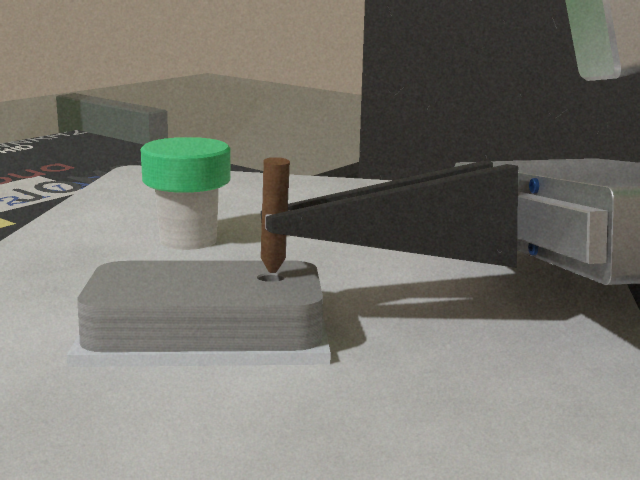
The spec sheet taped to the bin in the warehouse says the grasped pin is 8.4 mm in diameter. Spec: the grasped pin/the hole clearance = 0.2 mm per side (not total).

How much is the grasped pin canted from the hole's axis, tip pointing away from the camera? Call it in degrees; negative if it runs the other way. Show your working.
If it were straight, the grasped pin would be seen about 73° from end-on
It's seen about 66° from end-on
Its rear end leans 73 - 66 = 7° toward the camera, so its tip points away from the camera
=> 7

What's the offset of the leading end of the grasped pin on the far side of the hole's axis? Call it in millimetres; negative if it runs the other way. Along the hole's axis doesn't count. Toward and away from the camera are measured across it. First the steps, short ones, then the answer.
Tip at x=272, y=271, hole at x=271, y=277
Gap along the axis ≈ 1.8 mm
Pushed straight in, it lands at x=272, y=276
Its miss has a component of 0.7 px away from the camera
Scale that way ≈ 0.88 px/mm
Offset = 0.7 / 0.88 = 0.8 mm
=> 0.8

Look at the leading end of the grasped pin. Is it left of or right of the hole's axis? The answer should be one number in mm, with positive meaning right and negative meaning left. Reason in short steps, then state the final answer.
Tip at x=272, y=271, hole at x=271, y=277
Gap along the axis ≈ 1.8 mm
Pushed straight in, it lands at x=272, y=276
Its miss has a component of 1.3 px right
Scale that way ≈ 2.99 px/mm
Offset = 1.3 / 2.99 = 0.4 mm
=> 0.4

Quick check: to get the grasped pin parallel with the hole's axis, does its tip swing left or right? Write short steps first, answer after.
Tip at x=272, y=271
30 mm back along its center line: x=275, y=186
If it were straight, that would be at x=272, y=183
The difference has a component of 2.9 px right
At about 3.09 px/mm, that's 2.9 / 3.09 = 0.9 mm
Its rear end leans asin(0.9 / 30) = 2° that way, so its tip points left
=> right
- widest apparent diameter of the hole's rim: 26 px
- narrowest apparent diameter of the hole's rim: 8 px
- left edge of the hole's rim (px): x=258, y=277
